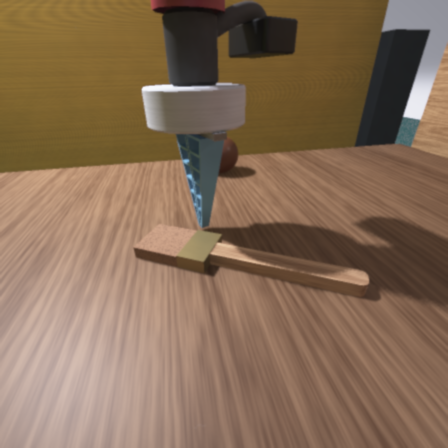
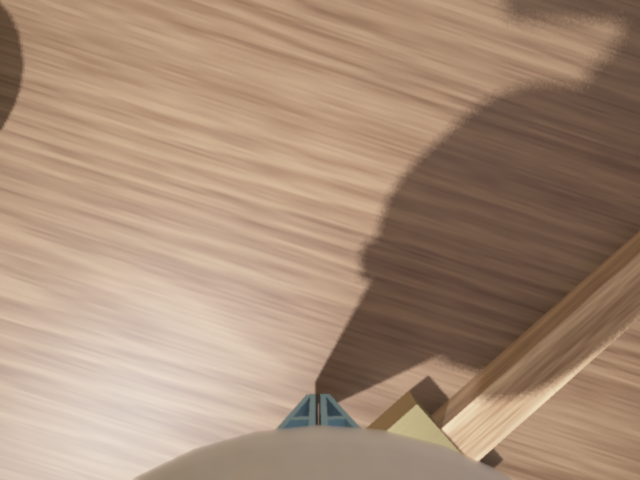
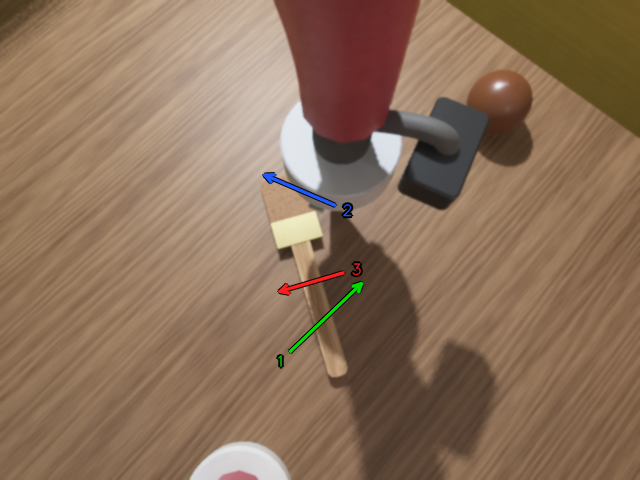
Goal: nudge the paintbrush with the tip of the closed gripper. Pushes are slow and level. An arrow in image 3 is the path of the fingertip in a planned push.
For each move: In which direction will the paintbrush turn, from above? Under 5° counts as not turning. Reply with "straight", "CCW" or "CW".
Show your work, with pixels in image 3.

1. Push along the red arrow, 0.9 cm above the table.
Center of mass: [302, 251]
Path: [343, 272] to [279, 291]
Looking along the push, its line passes 3.2 cm left of the center of mass.
Pushing on the left turns it clockwise.
Answer: CW
